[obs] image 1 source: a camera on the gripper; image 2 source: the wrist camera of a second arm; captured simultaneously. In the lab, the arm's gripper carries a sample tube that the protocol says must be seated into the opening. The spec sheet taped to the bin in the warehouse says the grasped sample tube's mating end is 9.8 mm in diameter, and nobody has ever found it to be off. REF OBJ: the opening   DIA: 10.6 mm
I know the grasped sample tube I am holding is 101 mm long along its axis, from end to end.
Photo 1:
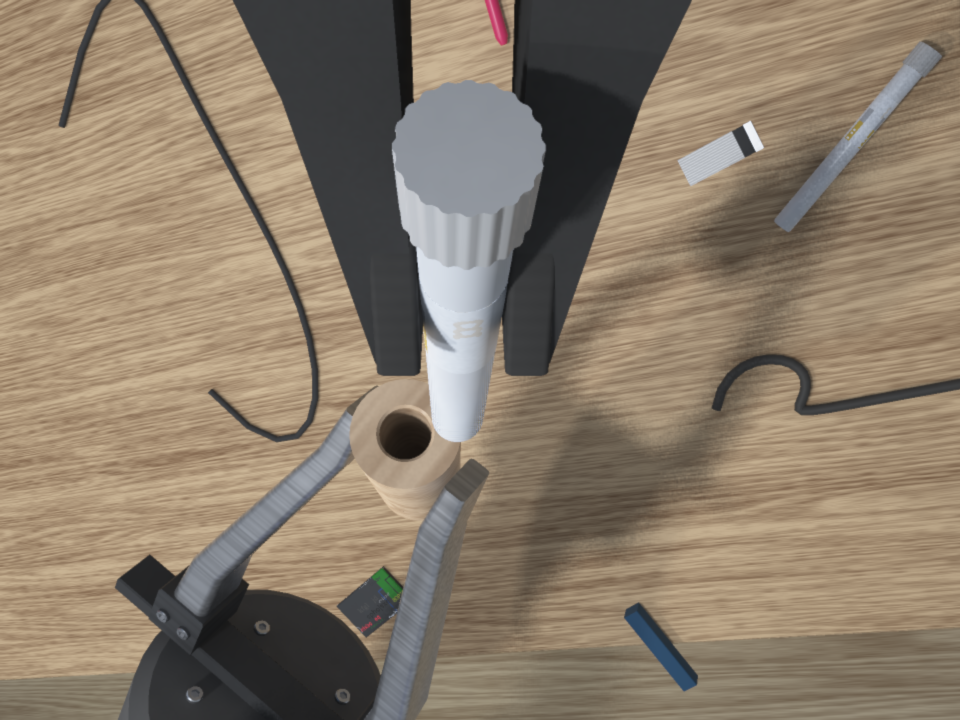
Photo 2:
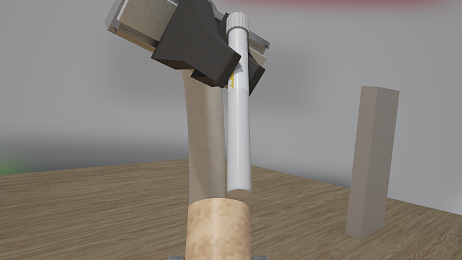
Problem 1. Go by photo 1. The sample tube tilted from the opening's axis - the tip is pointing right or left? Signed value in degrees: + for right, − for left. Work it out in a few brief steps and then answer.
Tip at [457, 417]
50 mm back along its center line: [460, 338]
If it were straight, that would be at [457, 340]
The difference has a component of 3.7 px right
At about 7.37 px/mm, that's 3.7 / 7.37 = 0.5 mm
Its back end leans asin(0.5 / 50) = 1° that way, so its tip points left
Answer: -1
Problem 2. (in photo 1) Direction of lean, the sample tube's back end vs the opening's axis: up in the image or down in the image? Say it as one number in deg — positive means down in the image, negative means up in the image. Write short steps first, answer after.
Tip at [457, 417]
50 mm back along its center line: [460, 338]
If it were straight, that would be at [457, 340]
The difference has a component of 2.3 px up in the image
At about 7.05 px/mm, that's 2.3 / 7.05 = 0.3 mm
Its back end leans asin(0.3 / 50) = 0° that way
Answer: 0
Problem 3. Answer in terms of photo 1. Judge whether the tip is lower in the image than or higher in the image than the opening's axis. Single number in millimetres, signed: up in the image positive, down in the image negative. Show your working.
Tip at [457, 417], opening at [405, 433]
Gap along the axis ≈ 9.4 mm
Pushed straight in, it lands at [457, 427]
Its miss has a component of 5.9 px up in the image
Scale that way ≈ 4.9 px/mm
Offset = 5.9 / 4.9 = 1.2 mm
Answer: +1.2
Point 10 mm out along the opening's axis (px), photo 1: [402, 423]
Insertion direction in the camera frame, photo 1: [-0.02, 0.27, 0.96]
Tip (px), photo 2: [239, 193]
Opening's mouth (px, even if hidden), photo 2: [219, 209]
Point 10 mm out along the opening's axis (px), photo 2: [219, 184]
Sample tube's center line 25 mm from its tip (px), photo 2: [238, 139]
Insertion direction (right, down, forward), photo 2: [0.00, 0.84, -0.54]
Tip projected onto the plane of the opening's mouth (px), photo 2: [239, 216]
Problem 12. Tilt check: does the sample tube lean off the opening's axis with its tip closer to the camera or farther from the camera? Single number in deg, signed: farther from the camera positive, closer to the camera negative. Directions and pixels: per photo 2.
-1
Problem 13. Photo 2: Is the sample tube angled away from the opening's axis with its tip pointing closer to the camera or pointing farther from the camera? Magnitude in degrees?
1 degree closer
